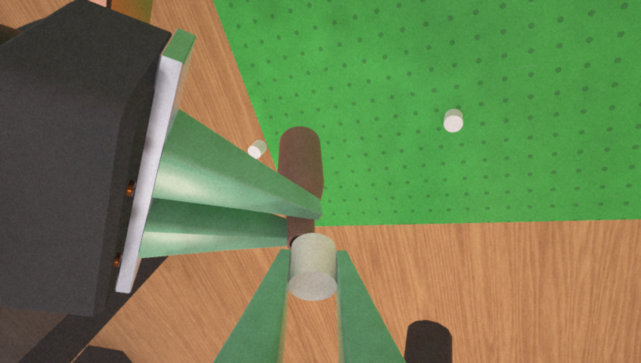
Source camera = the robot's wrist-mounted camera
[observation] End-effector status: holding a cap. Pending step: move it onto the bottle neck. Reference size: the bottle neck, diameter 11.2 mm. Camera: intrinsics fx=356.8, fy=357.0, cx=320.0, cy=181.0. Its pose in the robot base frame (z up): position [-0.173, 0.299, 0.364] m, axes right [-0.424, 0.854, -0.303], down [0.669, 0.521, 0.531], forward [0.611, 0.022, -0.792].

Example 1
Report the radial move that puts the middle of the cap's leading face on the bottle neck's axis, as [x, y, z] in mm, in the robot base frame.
[2.2, -3.9, 1.7]

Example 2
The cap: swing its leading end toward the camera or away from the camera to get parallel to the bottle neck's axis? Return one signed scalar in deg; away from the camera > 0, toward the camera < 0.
0

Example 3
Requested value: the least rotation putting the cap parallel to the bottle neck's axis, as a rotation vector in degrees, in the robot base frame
[-3, -1, 0]

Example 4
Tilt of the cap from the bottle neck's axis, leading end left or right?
Right

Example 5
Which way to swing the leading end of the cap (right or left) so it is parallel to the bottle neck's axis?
Left
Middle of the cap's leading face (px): (313, 247)
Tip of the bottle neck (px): (301, 243)
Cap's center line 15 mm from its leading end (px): (312, 280)
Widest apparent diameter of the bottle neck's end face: 29 px
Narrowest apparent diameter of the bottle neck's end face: 19 px
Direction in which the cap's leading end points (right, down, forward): [0.00, -0.62, 0.78]
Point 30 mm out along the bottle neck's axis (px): (302, 313)
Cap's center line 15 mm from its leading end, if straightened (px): (315, 280)
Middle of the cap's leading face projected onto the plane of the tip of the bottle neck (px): (313, 242)
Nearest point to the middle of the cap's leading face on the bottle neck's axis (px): (301, 248)
